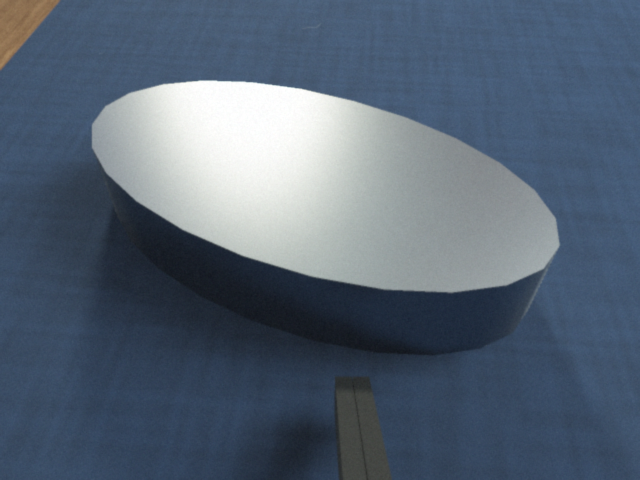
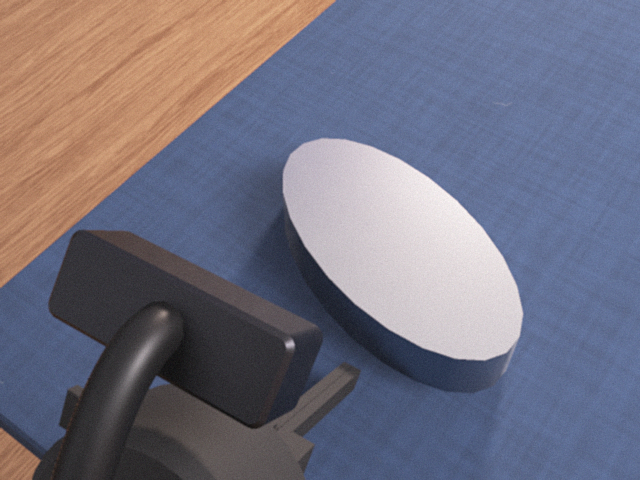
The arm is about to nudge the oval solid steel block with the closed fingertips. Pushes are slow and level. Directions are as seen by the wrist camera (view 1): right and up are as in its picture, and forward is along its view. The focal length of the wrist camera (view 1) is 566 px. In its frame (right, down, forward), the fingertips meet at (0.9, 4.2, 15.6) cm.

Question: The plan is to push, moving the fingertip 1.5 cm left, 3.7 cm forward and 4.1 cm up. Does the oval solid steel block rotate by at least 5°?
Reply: No

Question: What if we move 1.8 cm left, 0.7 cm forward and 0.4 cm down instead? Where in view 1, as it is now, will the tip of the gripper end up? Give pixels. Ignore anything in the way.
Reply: (287, 398)

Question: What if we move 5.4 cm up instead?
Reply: (351, 198)
